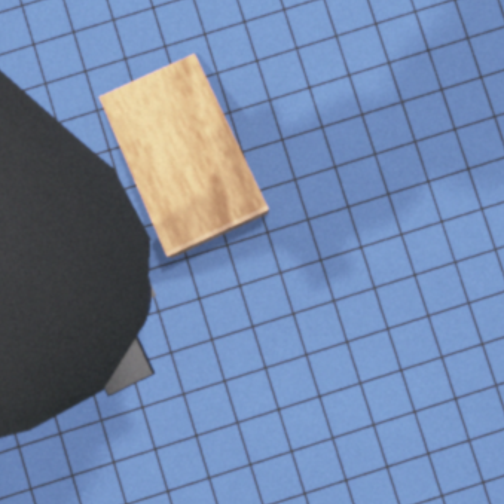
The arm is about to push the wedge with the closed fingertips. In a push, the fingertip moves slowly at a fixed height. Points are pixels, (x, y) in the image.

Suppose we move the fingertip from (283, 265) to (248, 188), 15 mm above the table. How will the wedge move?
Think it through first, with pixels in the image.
In the image, it goes mostly up.
The center of mass is at (192, 175).
The push's line passes right of the center of mass.
Pushing up, right of the center of mass, turns it counterclockwise.
Answer: It slides, and turns counterclockwise by about 10° (seen from above).
